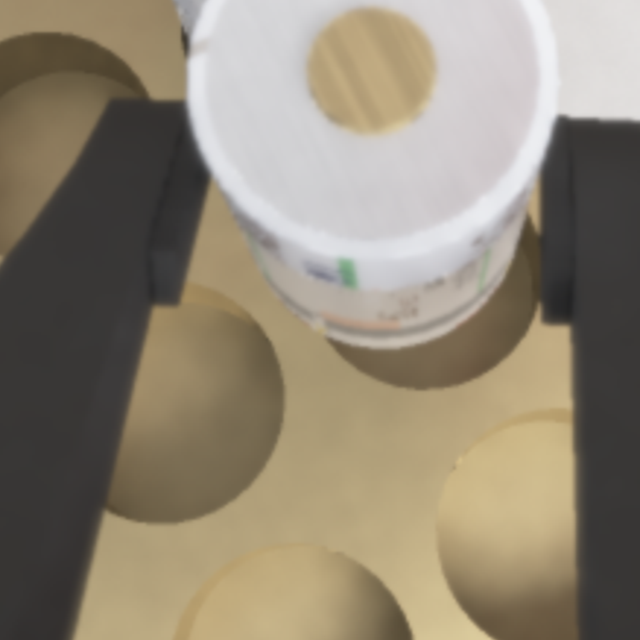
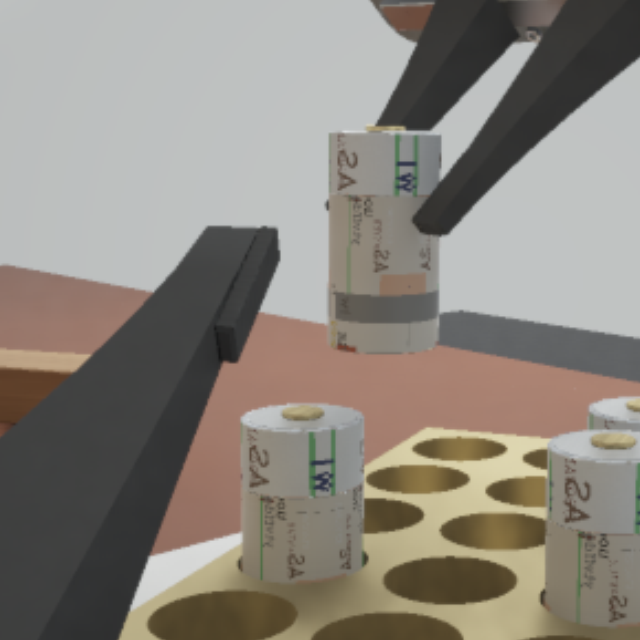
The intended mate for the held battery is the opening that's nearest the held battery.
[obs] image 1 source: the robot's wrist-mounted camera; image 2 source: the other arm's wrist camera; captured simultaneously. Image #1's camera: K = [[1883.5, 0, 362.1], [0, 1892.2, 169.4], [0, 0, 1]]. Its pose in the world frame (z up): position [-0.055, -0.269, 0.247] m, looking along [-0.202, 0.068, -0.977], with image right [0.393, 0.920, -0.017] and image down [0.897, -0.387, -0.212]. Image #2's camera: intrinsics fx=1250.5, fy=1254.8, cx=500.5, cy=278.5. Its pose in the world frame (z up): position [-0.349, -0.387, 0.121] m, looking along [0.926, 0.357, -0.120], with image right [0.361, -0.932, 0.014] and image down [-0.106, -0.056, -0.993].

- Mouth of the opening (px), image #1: [424, 269]
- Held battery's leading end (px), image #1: [383, 212]
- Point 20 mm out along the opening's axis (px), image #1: [426, 239]
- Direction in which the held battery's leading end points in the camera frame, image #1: [0.03, 0.21, 0.98]
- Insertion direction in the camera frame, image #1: [0.02, 0.21, 0.98]
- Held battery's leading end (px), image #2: [383, 345]
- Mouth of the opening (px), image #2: [366, 515]
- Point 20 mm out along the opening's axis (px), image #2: [366, 434]
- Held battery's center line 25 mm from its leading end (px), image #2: [384, 239]
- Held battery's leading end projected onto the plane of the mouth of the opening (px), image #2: [382, 518]
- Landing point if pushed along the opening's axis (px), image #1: [385, 280]
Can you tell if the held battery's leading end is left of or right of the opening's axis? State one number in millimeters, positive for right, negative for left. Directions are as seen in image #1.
-4
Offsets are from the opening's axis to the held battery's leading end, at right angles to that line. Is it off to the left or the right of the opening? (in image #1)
left
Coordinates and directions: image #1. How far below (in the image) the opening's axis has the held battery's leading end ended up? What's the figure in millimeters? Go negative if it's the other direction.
1
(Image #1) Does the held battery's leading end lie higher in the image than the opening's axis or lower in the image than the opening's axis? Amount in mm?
Lower, 1 mm
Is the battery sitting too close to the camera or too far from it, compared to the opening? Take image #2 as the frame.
Too close
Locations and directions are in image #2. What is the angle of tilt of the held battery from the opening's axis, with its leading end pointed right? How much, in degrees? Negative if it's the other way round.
0
